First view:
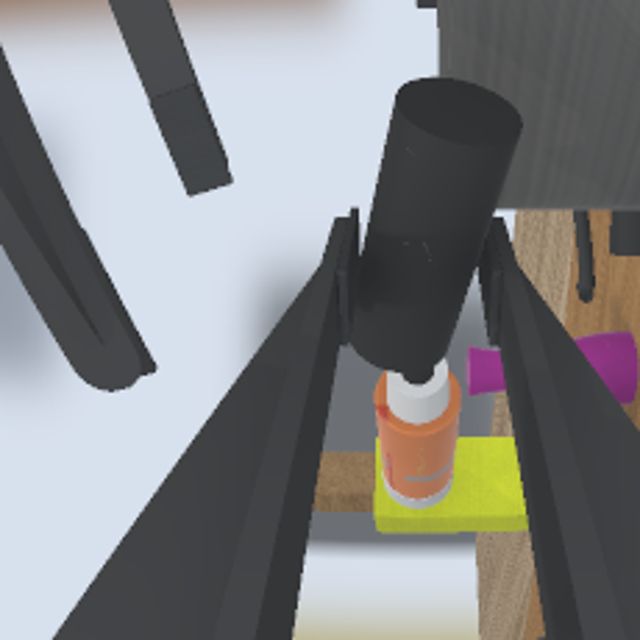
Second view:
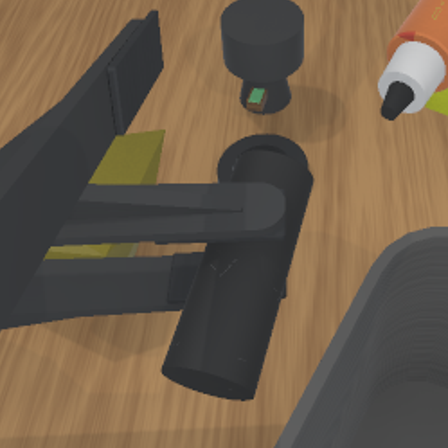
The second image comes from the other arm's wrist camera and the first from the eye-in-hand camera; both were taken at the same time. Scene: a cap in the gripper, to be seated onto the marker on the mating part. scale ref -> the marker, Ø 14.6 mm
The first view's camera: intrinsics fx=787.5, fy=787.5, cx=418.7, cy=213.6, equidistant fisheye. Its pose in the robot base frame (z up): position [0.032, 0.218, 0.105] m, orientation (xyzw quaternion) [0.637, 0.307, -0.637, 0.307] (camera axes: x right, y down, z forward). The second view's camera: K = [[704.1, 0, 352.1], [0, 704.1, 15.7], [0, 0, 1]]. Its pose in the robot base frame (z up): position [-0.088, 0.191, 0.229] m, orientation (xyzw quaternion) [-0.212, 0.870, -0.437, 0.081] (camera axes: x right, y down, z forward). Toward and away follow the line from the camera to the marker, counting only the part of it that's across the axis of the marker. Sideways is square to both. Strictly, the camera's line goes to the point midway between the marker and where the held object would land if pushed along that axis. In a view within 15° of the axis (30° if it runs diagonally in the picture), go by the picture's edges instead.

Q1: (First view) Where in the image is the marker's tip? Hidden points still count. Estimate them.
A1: (417, 351)

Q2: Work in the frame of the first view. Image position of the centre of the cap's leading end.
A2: (397, 334)

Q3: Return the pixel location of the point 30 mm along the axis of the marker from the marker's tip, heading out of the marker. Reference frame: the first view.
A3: (417, 270)

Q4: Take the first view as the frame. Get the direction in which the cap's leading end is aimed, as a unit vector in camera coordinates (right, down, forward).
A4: [-0.21, 0.78, 0.59]

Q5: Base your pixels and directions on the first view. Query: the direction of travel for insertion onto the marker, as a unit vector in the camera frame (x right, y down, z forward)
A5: [0.00, 0.62, 0.78]

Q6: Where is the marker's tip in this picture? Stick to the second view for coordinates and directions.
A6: (388, 113)

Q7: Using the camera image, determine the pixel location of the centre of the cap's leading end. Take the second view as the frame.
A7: (275, 171)

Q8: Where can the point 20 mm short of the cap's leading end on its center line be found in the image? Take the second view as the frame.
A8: (247, 258)

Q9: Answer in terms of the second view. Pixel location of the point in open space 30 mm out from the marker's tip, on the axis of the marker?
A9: (332, 201)

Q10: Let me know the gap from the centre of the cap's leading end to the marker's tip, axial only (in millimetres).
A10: 30.9 mm

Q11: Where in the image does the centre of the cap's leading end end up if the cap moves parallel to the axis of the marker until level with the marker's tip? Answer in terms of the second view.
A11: (339, 85)

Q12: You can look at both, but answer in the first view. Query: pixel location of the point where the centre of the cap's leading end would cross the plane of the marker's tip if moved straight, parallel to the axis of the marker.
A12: (401, 411)

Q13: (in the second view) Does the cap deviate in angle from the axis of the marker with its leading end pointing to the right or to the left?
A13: Left

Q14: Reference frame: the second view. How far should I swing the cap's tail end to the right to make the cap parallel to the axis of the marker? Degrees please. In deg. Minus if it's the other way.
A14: -17.4

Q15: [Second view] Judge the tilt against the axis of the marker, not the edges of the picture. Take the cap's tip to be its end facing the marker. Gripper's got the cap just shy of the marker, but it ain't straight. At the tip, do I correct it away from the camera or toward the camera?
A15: Away

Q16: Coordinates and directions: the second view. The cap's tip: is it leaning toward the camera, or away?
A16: toward

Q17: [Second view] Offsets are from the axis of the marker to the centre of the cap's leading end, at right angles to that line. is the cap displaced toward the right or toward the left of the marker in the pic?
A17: toward the left

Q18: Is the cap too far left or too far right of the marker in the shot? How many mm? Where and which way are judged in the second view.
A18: Left, 13.8 mm

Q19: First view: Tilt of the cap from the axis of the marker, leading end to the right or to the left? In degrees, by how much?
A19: Left, 12.2°

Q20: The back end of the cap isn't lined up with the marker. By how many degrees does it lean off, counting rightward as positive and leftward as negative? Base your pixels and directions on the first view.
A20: +12.2°

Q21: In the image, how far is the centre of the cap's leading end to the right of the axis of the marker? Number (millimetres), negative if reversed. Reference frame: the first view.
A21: -3.6
